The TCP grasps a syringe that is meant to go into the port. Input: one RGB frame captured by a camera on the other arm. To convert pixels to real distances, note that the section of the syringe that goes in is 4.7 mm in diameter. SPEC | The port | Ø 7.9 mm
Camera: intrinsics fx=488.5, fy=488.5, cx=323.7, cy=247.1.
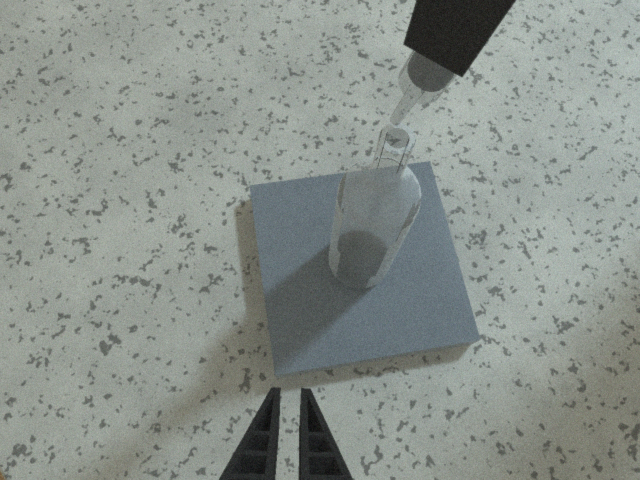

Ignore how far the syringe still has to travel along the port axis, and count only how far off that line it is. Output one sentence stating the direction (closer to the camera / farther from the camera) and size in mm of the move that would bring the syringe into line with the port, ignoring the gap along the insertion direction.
Move it 4.6 mm closer to the camera.
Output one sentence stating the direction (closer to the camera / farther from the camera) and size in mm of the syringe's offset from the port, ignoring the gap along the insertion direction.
The syringe is 4.6 mm farther from the camera.
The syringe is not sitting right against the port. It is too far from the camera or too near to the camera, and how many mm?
Too far from the camera, by 4.6 mm.
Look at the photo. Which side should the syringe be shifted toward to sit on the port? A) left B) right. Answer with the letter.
B
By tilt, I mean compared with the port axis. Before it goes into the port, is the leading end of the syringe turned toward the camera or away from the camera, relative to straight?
away
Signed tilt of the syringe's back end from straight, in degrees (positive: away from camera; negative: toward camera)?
-4°
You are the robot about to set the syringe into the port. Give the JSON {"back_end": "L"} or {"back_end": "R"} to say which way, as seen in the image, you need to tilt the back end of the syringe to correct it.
{"back_end": "L"}
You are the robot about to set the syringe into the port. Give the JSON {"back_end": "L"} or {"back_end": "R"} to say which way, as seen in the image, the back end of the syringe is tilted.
{"back_end": "R"}
